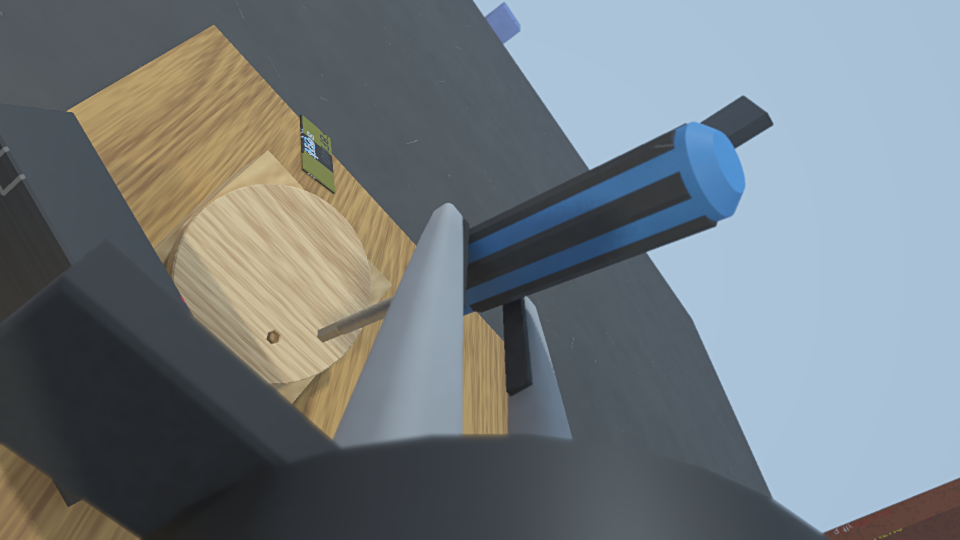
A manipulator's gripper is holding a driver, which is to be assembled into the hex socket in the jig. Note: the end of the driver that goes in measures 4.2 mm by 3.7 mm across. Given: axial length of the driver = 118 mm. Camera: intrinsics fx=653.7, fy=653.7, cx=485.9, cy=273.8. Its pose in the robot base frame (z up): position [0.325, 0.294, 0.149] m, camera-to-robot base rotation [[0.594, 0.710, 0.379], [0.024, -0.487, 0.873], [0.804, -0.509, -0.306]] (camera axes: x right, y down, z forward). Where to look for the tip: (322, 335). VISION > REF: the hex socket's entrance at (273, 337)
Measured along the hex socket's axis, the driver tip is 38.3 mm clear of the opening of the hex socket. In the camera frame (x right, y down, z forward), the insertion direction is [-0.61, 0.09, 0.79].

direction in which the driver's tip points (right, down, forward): [-0.72, 0.30, 0.63]
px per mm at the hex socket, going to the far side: 3.1
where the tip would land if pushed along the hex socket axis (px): (273, 337)
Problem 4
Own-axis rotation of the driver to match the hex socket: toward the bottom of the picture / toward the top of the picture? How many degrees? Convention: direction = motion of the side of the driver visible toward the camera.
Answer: 0°
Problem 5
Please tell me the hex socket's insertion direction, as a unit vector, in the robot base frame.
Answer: [0.00, 0.63, -0.78]
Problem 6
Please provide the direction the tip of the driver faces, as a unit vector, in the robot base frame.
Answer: [0.03, 0.39, -0.92]
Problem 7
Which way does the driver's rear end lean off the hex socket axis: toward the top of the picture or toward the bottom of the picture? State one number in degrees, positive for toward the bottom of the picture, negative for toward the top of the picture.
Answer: -13
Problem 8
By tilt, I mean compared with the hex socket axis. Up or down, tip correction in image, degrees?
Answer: Up 13°
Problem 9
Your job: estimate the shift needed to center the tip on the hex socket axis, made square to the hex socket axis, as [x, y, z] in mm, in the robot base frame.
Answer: [0.0, 0.0, 0.0]
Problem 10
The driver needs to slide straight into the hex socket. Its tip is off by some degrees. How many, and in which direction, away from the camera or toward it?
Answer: 10 degrees, toward the camera.
